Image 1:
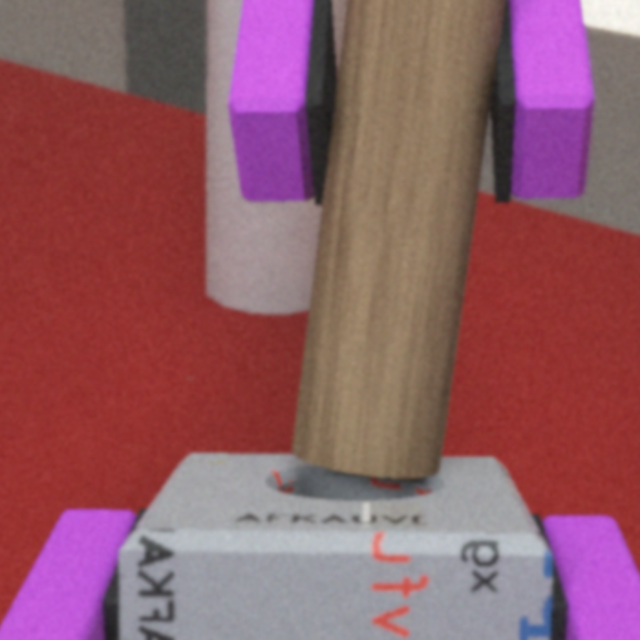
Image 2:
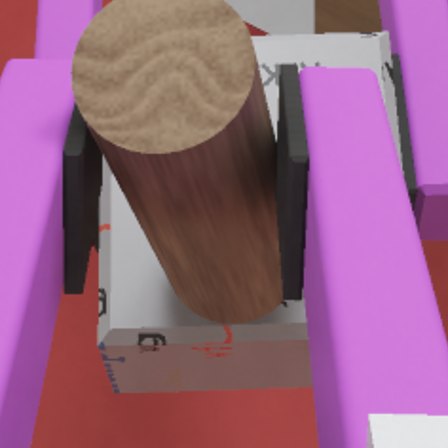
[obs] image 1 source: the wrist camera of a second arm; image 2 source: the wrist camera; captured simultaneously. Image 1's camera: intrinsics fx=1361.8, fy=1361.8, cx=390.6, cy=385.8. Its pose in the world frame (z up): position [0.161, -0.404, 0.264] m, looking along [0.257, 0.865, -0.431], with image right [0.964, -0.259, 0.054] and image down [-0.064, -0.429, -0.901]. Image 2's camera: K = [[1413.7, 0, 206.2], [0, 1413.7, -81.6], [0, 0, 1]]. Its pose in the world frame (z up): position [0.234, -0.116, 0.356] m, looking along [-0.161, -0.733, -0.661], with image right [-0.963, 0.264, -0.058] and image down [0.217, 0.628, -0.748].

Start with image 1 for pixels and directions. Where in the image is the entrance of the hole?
(354, 481)
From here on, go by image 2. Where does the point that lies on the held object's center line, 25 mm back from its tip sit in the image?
(212, 200)
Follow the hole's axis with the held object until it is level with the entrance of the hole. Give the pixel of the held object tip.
(233, 258)
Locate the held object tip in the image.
(233, 255)
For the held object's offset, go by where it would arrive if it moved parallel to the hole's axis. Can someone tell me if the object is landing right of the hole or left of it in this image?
It's landing left of it.
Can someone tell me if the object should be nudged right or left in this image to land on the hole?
It should be nudged right.
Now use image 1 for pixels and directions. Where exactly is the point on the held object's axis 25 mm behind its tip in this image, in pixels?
(389, 284)
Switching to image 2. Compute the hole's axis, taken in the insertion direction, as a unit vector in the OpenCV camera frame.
[0.02, 0.51, 0.86]
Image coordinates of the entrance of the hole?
(241, 204)
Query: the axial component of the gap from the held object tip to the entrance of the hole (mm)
1.3 mm
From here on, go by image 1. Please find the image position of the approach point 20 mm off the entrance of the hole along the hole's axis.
(356, 333)
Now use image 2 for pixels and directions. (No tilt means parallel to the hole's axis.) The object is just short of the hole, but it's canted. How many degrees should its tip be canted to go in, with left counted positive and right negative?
+6°
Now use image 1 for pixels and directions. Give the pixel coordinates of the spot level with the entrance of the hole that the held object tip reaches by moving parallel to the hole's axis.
(366, 469)
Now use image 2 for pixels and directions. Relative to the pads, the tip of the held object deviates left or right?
right
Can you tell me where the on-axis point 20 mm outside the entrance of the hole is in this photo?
(241, 158)
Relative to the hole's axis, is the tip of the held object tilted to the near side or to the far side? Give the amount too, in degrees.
0°
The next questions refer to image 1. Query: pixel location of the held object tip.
(366, 459)
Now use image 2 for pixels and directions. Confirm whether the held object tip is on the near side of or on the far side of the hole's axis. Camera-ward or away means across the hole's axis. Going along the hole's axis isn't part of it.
near side
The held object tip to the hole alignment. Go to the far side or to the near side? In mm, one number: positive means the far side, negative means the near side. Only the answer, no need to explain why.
8.7
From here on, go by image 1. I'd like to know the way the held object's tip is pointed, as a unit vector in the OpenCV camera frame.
[-0.13, 0.98, 0.14]
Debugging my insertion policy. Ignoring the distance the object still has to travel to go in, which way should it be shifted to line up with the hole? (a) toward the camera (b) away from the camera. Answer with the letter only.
a
